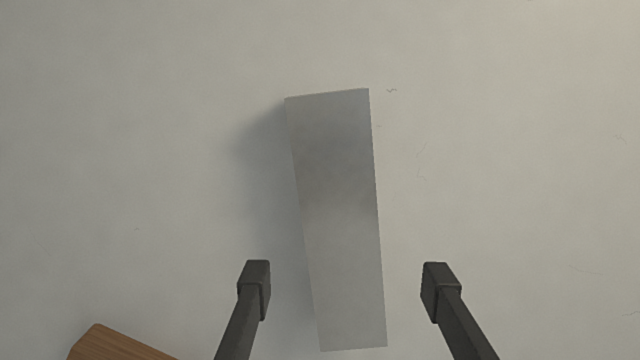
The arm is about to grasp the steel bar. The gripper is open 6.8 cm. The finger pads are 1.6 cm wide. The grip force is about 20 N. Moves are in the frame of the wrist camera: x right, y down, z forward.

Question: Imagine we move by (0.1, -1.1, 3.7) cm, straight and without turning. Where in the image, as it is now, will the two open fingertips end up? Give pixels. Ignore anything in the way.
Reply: (281, 239) and (402, 240)

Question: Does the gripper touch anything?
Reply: No.
